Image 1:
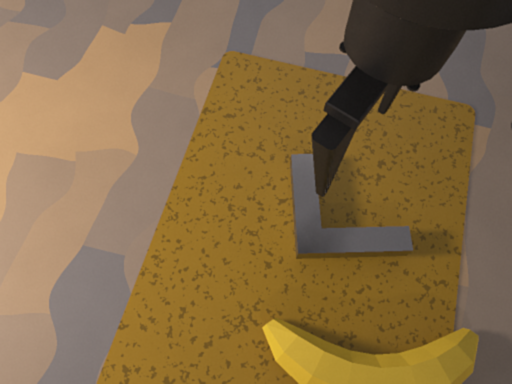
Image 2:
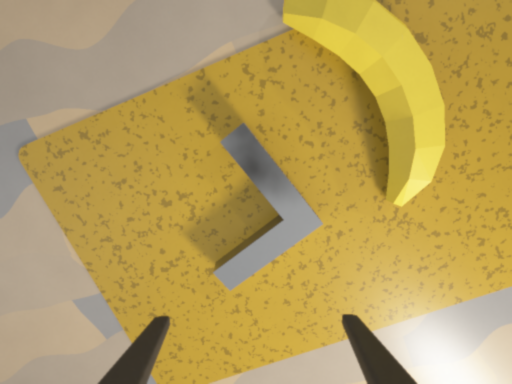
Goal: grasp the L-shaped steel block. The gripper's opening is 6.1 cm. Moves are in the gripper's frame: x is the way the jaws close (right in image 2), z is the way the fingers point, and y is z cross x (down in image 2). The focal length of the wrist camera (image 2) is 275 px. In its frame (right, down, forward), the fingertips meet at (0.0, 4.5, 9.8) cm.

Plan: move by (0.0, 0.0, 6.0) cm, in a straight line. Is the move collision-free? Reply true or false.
true
